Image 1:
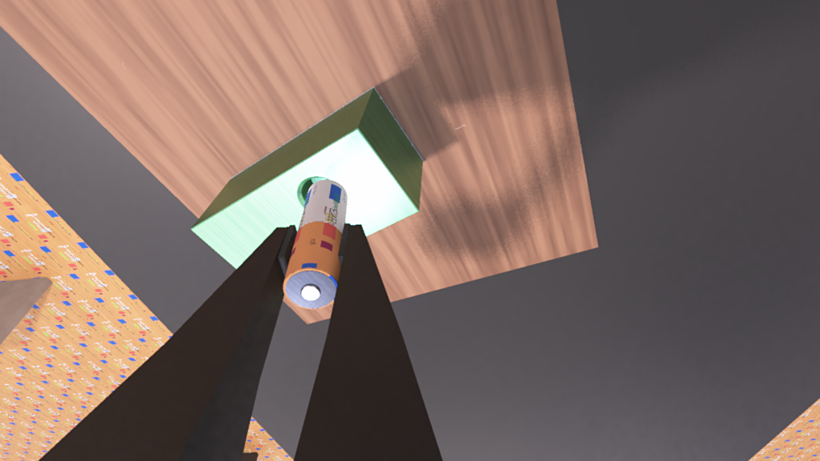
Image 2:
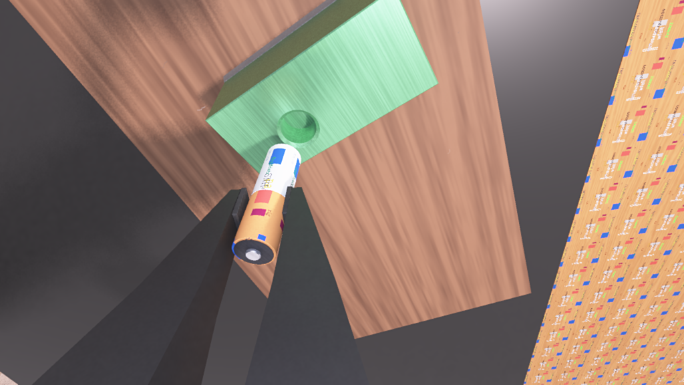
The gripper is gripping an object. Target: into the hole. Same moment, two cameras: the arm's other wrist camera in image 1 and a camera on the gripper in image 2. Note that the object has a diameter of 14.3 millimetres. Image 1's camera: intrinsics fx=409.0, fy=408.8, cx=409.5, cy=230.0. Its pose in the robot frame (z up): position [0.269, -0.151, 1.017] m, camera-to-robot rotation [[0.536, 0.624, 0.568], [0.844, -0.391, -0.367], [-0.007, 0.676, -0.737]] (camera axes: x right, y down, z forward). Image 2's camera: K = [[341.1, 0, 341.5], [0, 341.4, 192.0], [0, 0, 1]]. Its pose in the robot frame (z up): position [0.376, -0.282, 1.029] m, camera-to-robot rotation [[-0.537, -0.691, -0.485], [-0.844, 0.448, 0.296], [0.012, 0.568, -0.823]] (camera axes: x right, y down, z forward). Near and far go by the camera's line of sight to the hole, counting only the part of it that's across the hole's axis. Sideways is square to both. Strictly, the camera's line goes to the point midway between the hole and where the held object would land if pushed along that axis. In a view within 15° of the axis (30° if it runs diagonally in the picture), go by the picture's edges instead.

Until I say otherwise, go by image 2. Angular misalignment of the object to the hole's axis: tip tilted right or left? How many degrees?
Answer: 7° right

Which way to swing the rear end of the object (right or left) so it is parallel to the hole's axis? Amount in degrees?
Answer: 7° right

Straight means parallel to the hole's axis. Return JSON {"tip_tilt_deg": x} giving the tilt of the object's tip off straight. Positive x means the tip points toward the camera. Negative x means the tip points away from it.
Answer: {"tip_tilt_deg": 5}

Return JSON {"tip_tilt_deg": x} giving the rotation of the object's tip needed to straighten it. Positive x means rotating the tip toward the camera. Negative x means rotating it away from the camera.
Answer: {"tip_tilt_deg": -5}

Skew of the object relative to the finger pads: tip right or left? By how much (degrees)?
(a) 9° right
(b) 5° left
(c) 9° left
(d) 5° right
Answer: d

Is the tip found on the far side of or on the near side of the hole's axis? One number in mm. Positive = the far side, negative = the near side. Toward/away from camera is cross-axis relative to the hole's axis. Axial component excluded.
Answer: 8.1

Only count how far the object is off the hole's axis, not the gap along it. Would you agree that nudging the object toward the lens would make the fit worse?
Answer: No
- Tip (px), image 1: (328, 196)
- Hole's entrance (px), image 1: (320, 196)
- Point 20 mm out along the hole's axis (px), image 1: (307, 227)
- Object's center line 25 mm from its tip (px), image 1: (320, 235)
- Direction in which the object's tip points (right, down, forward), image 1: [-0.08, -0.55, 0.83]
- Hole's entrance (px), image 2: (298, 129)
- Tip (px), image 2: (284, 157)
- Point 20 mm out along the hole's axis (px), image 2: (296, 154)
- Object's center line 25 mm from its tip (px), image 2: (271, 198)
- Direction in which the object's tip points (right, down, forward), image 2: [0.07, -0.69, 0.72]
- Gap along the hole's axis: 10.5 mm
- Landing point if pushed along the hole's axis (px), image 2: (285, 144)
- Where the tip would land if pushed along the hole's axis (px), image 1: (334, 181)

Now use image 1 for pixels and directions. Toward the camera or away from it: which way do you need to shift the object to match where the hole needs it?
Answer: Away

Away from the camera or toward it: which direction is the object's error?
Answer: Toward the camera.
